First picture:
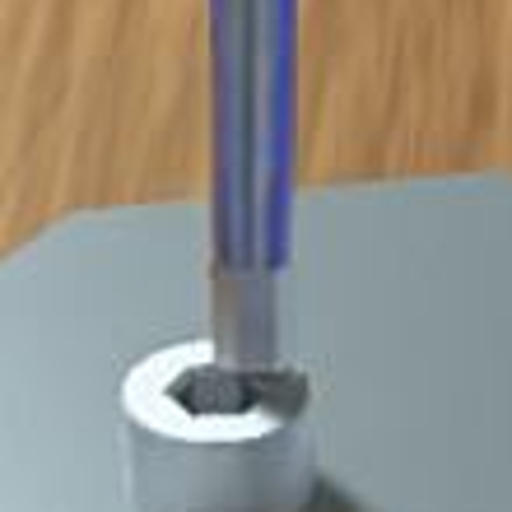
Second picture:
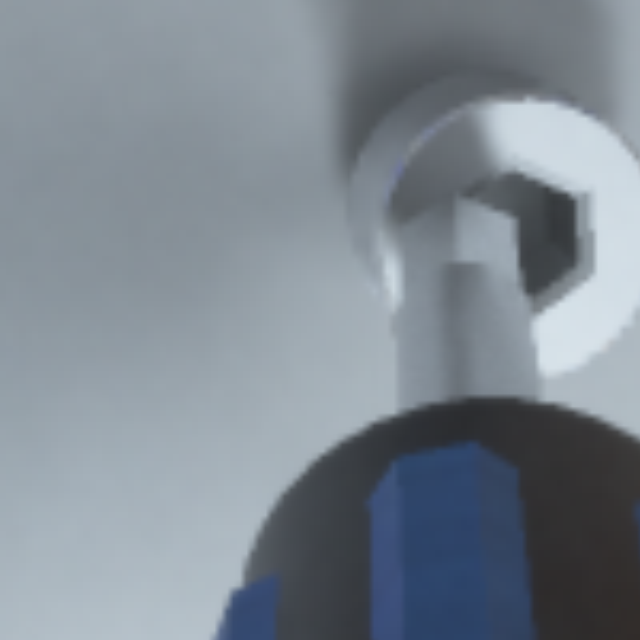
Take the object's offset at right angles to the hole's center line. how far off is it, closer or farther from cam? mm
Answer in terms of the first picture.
farther, 2.0 mm

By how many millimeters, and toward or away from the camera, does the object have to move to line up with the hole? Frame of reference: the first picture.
2.0 mm toward the camera.

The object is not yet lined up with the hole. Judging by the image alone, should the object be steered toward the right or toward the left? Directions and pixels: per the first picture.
Toward the left

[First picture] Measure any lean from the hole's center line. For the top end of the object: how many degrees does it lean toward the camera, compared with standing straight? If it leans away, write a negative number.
-16°

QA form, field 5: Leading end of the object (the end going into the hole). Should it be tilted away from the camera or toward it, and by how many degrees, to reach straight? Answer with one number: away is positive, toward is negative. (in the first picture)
16°

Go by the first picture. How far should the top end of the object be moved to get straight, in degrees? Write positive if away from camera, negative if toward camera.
-16°
